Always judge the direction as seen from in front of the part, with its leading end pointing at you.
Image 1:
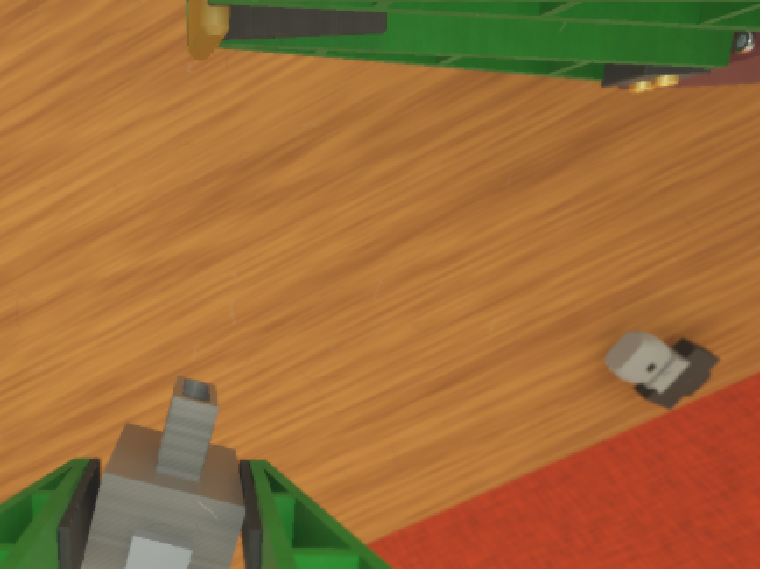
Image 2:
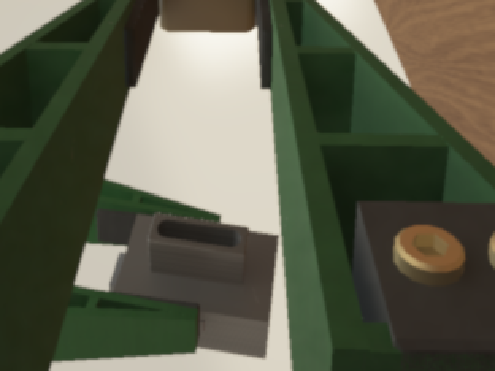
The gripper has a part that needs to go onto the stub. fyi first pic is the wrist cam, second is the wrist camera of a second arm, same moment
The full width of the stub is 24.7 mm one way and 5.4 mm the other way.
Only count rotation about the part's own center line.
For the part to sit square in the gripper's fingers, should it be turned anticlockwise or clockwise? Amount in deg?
0°
